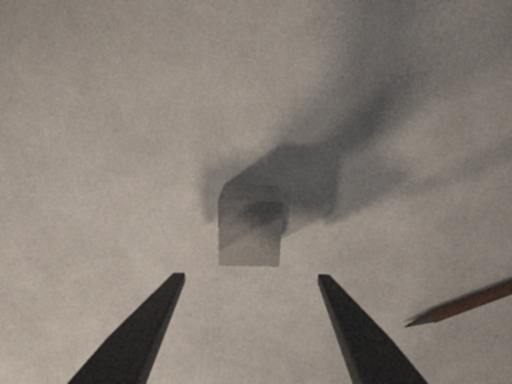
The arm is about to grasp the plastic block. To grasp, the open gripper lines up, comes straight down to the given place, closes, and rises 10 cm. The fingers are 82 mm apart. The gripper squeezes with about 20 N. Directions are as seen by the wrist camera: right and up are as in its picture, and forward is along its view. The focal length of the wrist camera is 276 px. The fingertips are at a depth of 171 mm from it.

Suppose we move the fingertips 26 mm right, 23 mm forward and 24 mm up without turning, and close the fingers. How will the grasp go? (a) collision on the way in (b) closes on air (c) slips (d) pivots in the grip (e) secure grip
a

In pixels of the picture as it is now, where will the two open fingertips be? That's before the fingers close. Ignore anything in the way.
[231, 231] and [347, 233]

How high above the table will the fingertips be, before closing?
22 mm

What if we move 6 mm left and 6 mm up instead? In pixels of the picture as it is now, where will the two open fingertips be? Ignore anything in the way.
[175, 267] and [307, 268]

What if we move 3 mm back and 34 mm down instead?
[183, 335] and [318, 336]

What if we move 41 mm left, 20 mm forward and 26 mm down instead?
[133, 305] and [252, 306]

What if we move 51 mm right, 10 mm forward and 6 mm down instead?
[267, 280] and [392, 282]

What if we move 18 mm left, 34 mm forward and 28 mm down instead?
[172, 300] and [283, 301]

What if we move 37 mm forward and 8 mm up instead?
[197, 251] and [306, 252]

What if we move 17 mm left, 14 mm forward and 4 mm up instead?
[164, 264] and [287, 266]
